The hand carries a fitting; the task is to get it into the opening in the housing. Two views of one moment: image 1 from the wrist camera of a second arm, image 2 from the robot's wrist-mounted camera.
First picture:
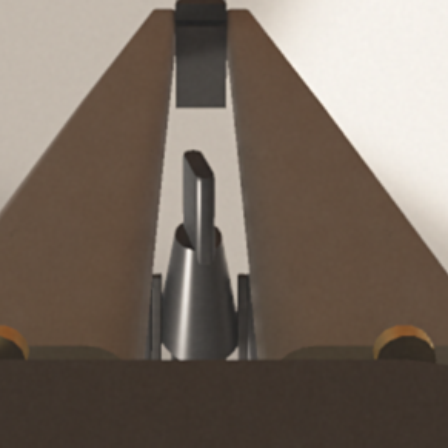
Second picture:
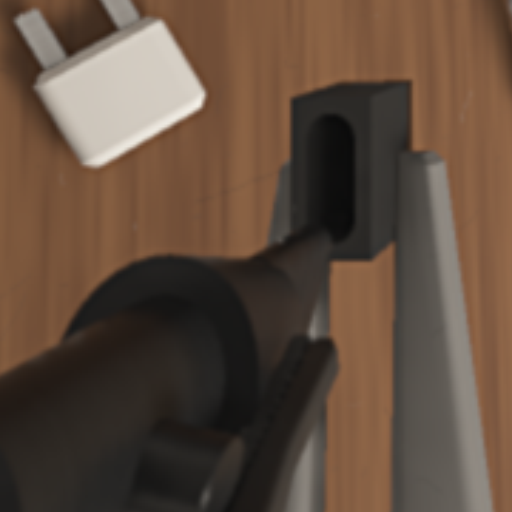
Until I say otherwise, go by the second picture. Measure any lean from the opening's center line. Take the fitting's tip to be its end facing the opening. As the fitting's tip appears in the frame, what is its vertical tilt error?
Tip tilted down
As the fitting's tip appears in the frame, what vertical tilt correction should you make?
Tip tilted up
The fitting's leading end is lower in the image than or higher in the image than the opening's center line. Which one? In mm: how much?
12 mm lower
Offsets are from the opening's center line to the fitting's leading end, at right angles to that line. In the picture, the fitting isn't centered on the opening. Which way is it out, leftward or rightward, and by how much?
Rightward, 1 mm
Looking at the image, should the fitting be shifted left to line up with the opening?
Yes
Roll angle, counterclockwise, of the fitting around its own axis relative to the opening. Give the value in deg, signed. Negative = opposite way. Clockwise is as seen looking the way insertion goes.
-14
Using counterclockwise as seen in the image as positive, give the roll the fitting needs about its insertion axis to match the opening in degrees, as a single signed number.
14
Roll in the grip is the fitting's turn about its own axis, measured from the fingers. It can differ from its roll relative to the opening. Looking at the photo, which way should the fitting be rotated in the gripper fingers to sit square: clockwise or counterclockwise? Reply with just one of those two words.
counterclockwise
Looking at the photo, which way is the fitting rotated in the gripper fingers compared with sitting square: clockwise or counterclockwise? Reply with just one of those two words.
clockwise
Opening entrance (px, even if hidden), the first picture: [201, 92]
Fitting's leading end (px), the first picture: [198, 163]
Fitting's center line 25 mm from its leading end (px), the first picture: [198, 252]
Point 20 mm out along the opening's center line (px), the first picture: [201, 163]
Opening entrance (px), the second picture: [330, 179]
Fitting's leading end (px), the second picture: [303, 284]
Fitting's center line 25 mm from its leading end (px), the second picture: [234, 333]
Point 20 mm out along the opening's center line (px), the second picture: [285, 205]
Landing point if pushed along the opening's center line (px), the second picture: [335, 259]
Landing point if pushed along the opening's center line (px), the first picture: [198, 107]
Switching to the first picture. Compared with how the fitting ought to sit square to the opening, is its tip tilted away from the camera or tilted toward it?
Toward it
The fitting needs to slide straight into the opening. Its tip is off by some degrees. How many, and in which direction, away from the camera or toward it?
2 degrees, toward the camera.
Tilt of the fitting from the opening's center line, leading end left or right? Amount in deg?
0 degrees
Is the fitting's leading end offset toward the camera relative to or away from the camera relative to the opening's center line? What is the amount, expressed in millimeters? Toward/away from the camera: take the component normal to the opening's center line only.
12 mm toward
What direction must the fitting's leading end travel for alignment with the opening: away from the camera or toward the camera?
Away
